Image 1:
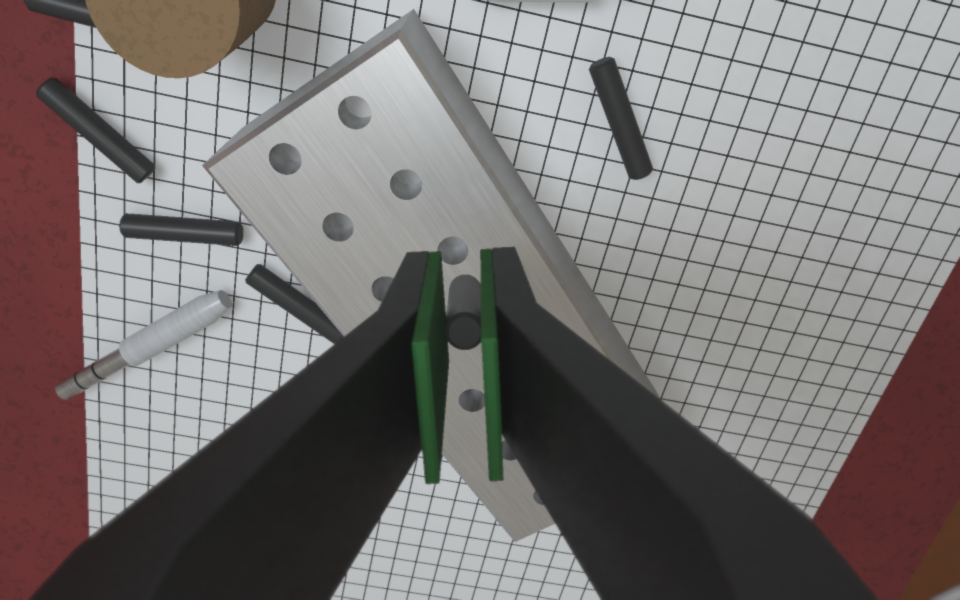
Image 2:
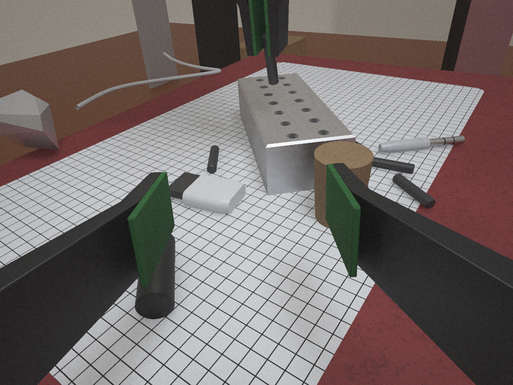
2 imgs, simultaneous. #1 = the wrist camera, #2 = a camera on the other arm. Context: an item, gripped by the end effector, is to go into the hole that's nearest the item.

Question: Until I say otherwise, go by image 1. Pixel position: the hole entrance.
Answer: [452, 250]
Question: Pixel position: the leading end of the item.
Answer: [465, 289]
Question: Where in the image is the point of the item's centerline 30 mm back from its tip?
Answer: [464, 326]
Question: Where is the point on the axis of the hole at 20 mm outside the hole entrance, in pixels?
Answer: [449, 287]
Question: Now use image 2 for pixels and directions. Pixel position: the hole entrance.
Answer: [279, 112]
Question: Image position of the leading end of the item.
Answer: [273, 83]
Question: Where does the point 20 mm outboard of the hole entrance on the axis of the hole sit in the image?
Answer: [278, 85]
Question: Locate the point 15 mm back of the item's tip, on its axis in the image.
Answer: [271, 62]
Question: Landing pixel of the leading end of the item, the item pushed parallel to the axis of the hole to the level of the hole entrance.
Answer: [274, 112]
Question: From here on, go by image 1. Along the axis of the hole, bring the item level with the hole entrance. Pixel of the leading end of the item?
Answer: [467, 250]
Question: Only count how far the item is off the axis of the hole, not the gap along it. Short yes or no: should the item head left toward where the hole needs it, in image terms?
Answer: Yes
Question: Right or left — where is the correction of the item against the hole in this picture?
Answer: Left
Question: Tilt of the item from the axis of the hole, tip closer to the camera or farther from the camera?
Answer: Farther
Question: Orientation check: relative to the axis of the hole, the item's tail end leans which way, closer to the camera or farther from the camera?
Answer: Closer
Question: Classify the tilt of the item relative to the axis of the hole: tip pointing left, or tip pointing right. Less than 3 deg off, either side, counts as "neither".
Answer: neither
